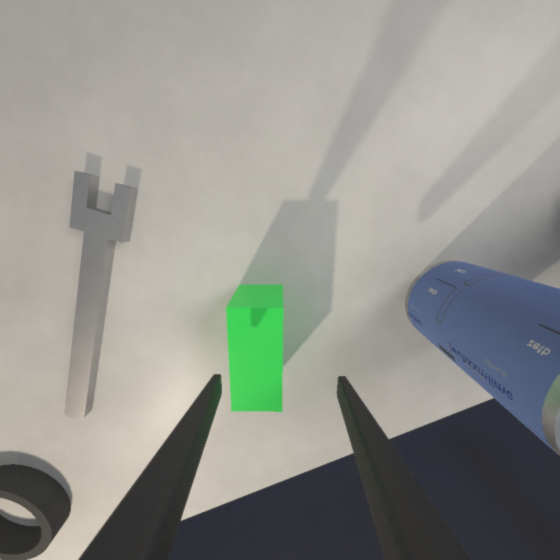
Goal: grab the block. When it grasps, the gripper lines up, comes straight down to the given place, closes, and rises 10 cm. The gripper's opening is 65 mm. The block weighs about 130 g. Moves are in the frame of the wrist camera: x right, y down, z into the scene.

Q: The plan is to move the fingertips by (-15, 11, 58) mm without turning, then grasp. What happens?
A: It's held firmly, and lifts cleanly.
